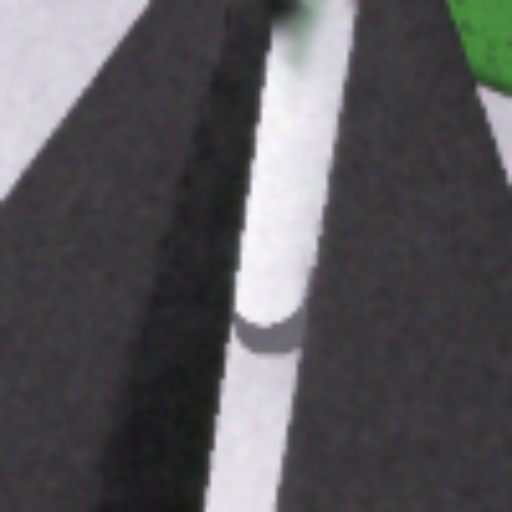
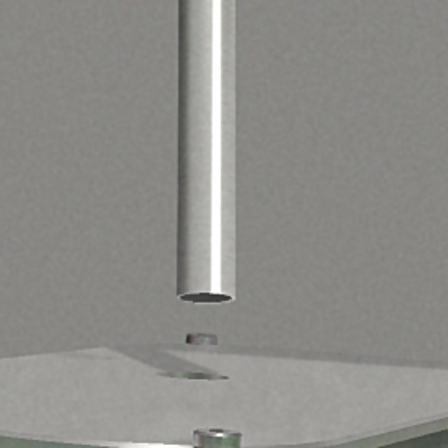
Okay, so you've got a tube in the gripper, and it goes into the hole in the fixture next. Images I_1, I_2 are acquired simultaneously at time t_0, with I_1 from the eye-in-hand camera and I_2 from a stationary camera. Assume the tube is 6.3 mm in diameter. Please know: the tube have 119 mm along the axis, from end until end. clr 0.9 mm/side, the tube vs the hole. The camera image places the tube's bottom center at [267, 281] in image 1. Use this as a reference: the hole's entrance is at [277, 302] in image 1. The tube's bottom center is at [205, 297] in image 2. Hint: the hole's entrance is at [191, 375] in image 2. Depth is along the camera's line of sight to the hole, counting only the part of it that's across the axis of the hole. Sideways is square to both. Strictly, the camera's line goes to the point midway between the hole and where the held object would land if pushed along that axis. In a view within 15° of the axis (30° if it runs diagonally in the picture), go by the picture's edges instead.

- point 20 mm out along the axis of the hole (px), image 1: [233, 210]
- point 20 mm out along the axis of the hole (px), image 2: [200, 188]
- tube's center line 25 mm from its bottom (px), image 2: [206, 74]
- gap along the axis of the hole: 8.3 mm
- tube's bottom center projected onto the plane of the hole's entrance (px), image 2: [202, 375]
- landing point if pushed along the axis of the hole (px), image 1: [284, 317]

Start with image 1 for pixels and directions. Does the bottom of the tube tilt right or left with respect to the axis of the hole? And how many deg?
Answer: left, 13°

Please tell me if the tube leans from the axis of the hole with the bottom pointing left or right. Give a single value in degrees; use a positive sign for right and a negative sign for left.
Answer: -13

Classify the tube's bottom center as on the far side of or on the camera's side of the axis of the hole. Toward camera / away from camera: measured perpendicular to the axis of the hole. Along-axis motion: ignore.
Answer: camera's side
